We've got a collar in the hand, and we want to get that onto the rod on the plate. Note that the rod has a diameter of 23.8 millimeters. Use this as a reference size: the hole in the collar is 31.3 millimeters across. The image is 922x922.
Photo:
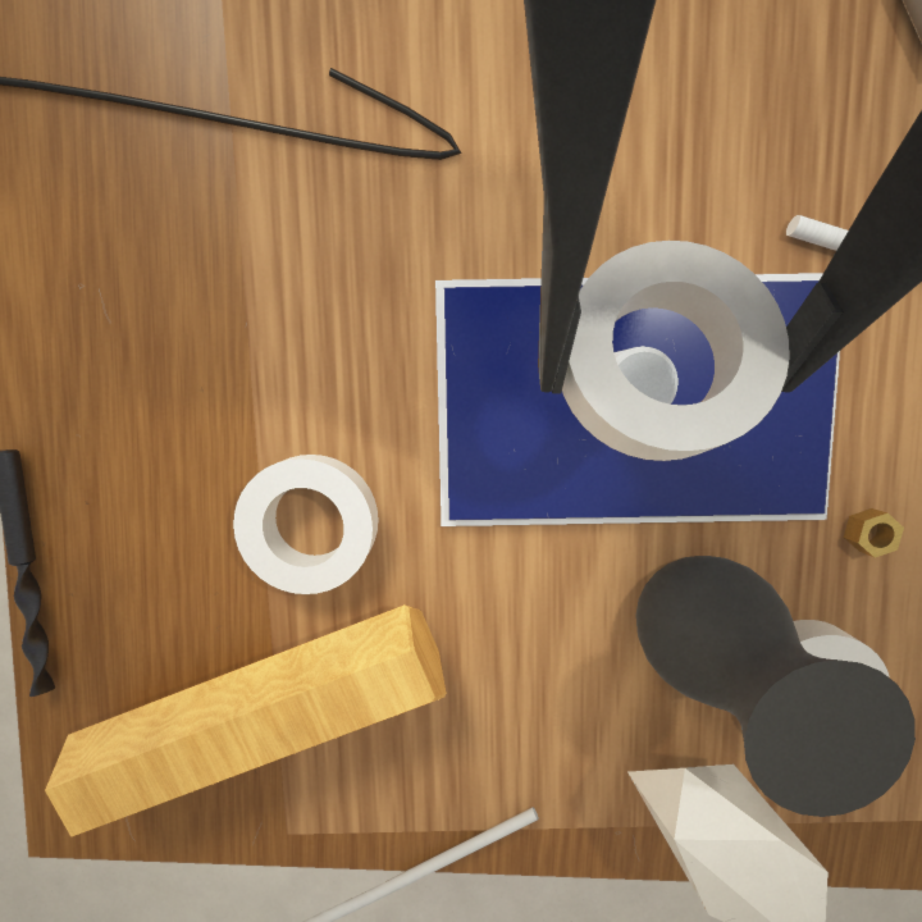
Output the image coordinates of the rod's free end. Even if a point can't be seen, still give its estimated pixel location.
(643, 383)

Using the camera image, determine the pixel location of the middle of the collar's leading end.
(655, 362)

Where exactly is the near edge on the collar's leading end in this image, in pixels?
(557, 371)

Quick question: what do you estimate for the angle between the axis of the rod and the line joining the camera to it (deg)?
19

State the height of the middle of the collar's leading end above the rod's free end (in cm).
2.76

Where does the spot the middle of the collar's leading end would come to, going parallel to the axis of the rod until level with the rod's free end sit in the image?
(623, 367)

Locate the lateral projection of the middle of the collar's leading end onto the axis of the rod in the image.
(679, 382)

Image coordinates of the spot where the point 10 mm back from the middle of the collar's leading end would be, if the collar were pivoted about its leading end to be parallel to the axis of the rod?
(671, 360)

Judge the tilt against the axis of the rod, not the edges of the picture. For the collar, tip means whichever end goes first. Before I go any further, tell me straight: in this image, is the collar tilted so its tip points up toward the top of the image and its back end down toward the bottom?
No

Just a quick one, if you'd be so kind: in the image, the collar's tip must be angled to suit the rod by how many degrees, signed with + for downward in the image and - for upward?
-17°

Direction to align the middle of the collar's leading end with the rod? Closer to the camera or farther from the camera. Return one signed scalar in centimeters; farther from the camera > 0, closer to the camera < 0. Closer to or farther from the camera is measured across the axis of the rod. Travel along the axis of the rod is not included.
0.60

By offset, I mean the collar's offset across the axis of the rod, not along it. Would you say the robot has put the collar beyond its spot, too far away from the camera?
No
